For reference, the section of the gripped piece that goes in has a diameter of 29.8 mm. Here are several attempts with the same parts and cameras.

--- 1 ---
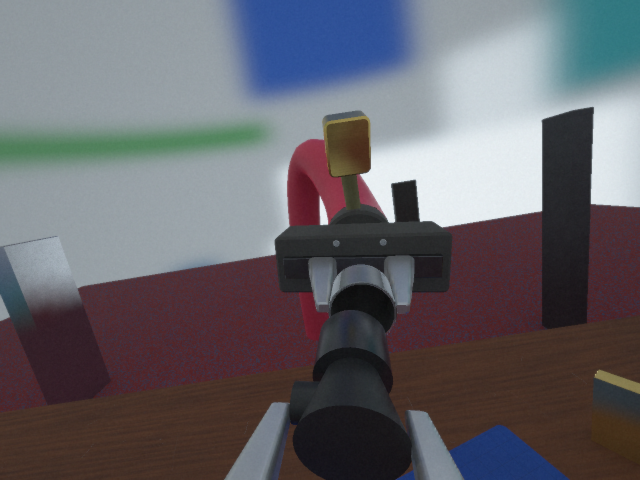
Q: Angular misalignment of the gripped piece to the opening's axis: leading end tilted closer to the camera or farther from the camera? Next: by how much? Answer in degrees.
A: 5 deg closer
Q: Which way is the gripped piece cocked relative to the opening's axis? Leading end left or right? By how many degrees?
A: 0 deg
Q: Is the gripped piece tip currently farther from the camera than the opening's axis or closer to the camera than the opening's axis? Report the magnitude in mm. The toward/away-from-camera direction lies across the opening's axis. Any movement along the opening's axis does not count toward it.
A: 3.1 mm farther
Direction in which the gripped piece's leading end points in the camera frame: [0.12, -0.34, 0.93]

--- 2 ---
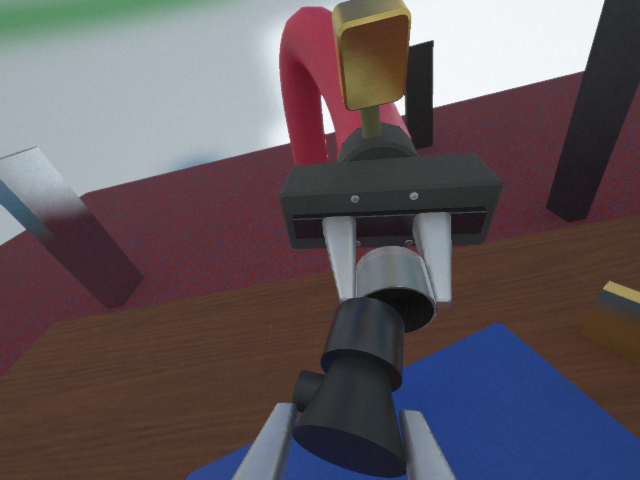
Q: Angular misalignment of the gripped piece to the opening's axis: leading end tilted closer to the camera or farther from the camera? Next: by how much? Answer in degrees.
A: 2 deg farther
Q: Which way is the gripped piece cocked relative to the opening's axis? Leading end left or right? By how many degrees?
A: 9 deg right
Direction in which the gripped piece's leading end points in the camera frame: [0.27, -0.59, 0.76]

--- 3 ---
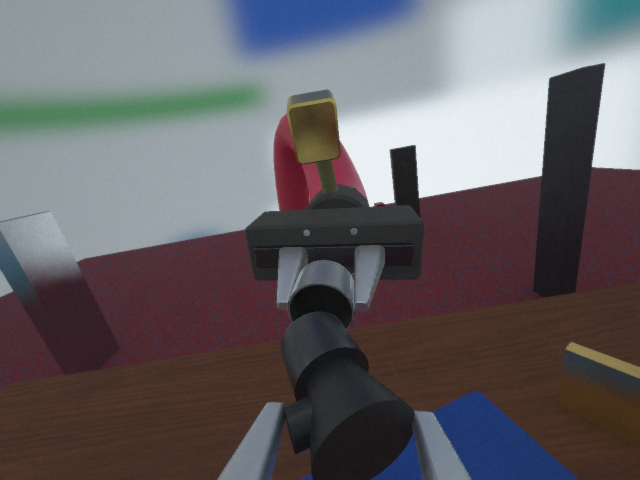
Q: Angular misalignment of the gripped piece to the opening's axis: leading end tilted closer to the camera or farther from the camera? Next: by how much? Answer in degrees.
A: 6 deg farther
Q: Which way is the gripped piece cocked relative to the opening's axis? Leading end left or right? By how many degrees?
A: 27 deg left
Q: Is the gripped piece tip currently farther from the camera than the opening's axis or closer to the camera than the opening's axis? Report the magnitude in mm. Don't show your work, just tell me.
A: 1.6 mm farther
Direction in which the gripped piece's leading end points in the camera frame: [-0.36, -0.33, 0.87]

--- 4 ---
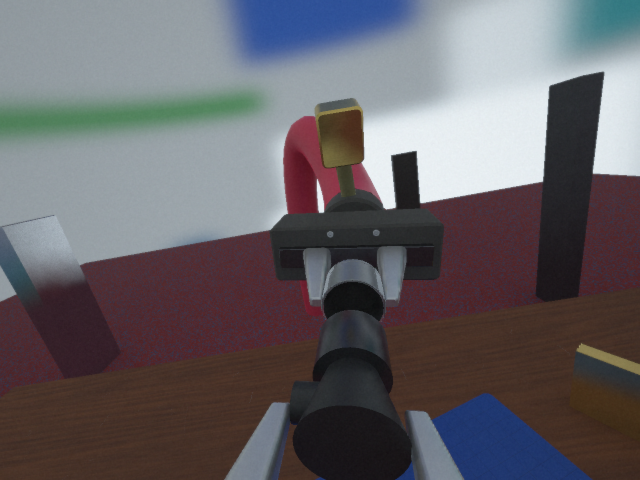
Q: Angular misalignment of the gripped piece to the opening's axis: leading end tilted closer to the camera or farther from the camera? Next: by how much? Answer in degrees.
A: 0 deg
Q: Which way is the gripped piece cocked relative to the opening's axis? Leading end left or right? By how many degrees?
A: 0 deg
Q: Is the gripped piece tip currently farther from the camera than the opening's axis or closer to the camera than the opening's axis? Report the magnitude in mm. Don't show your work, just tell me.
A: 0.1 mm farther
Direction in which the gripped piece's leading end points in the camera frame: [0.12, -0.34, 0.93]

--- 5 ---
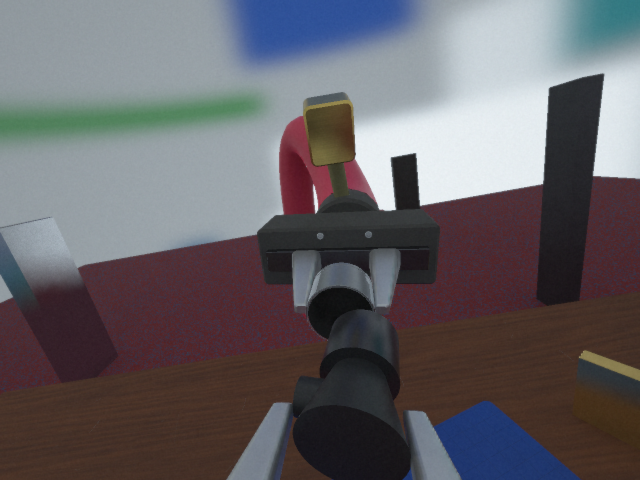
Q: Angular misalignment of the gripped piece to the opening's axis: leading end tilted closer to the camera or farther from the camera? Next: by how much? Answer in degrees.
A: 1 deg closer
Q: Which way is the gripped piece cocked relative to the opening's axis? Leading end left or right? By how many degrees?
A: 7 deg right
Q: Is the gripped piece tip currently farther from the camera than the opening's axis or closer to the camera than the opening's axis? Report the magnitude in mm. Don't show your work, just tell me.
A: 2.4 mm farther
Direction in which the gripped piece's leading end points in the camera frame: [0.24, -0.36, 0.90]

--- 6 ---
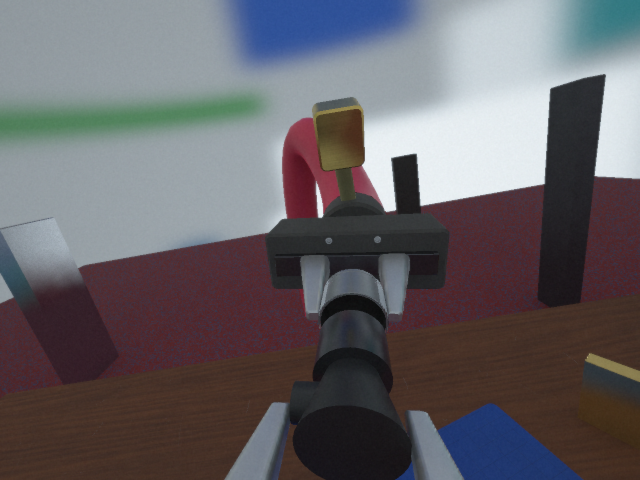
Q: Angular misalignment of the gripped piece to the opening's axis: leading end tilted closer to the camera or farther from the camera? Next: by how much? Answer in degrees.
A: 0 deg
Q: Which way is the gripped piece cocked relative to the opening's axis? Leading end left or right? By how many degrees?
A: 0 deg
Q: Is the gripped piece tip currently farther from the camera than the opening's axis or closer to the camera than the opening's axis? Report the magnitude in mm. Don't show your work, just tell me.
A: 0.0 mm
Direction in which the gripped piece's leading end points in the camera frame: [0.12, -0.34, 0.93]

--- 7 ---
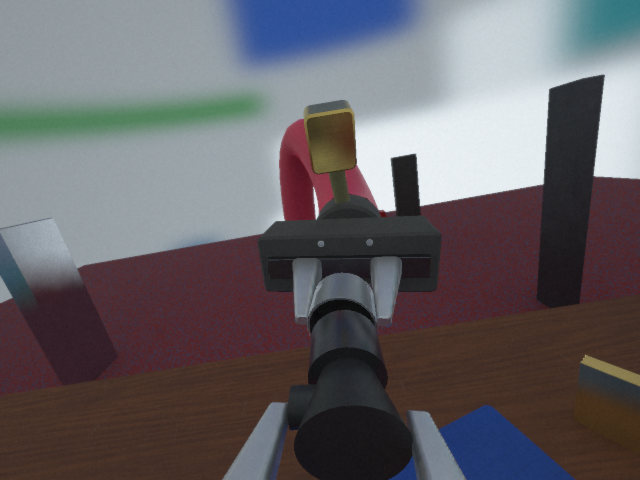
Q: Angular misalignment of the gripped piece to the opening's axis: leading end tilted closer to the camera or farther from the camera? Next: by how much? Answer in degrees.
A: 0 deg
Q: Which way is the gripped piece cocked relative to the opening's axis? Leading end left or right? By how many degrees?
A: 5 deg left
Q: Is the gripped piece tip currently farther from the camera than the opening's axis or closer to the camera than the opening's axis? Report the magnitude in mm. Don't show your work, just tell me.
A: 1.5 mm closer
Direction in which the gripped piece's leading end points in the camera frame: [0.03, -0.34, 0.94]
